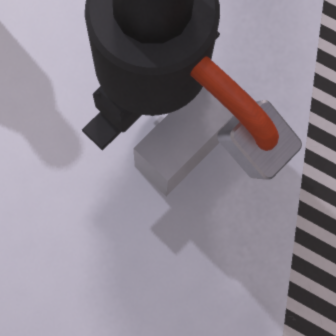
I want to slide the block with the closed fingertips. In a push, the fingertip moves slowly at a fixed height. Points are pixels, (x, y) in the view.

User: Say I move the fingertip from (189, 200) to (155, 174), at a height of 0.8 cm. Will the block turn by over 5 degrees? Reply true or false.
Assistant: true
